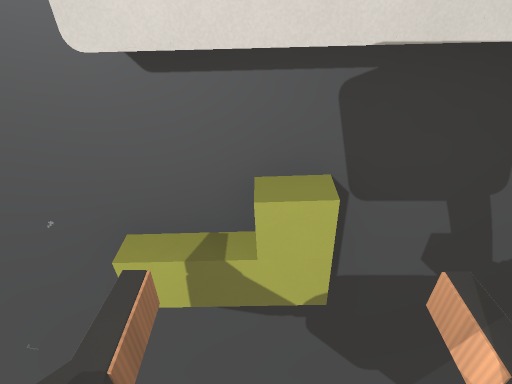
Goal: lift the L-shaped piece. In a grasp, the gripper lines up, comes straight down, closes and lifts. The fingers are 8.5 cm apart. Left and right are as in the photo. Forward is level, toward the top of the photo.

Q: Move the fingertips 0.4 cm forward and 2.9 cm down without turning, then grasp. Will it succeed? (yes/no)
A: yes

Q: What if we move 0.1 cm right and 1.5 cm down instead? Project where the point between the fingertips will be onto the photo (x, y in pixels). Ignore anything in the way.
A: [292, 253]

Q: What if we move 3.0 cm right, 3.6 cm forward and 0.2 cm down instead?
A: [425, 185]

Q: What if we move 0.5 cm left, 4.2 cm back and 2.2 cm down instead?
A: [271, 308]

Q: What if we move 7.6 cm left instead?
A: [46, 285]

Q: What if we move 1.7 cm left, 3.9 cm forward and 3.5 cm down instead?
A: [239, 125]

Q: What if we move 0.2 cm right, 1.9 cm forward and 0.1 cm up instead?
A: [306, 245]

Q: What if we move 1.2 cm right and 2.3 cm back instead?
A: [324, 331]

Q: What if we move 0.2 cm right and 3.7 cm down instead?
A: [290, 214]
